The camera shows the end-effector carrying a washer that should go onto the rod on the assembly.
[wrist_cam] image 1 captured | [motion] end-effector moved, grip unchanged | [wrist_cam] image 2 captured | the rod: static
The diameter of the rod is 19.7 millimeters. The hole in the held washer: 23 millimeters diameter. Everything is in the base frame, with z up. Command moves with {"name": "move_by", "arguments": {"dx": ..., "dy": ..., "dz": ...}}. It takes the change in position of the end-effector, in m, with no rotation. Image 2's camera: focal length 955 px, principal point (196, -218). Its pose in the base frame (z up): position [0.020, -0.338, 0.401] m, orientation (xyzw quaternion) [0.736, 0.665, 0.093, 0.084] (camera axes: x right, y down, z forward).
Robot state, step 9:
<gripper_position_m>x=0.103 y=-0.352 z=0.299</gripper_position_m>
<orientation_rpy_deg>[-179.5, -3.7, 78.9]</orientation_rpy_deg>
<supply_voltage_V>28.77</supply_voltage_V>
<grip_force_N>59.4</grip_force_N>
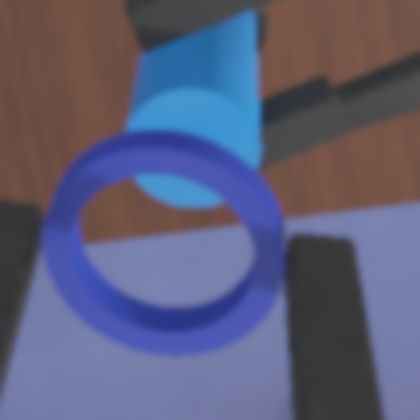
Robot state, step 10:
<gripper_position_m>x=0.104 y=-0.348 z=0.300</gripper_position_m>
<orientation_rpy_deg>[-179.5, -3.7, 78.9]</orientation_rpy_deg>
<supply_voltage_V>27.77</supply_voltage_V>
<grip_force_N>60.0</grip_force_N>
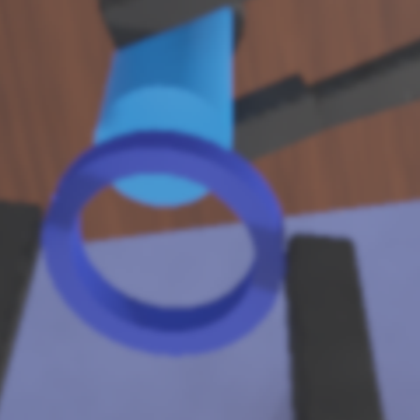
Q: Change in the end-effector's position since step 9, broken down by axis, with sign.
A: x=0.001 y=0.004 z=0.001
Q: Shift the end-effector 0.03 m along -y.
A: {"name": "move_by", "arguments": {"dx": 0.000, "dy": -0.030, "dz": 0.000}}
